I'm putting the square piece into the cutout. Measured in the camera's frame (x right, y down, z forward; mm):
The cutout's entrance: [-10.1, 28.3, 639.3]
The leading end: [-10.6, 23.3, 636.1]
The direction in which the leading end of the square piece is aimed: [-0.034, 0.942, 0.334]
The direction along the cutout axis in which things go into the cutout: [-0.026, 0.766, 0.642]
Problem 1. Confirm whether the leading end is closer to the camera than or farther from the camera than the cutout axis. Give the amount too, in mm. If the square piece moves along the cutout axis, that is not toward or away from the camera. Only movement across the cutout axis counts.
0.7 mm farther
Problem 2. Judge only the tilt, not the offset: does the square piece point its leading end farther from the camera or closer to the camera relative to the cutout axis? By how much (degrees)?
20 degrees closer
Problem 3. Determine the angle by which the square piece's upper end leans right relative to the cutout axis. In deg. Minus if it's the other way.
+1
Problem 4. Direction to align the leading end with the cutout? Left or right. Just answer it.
Right
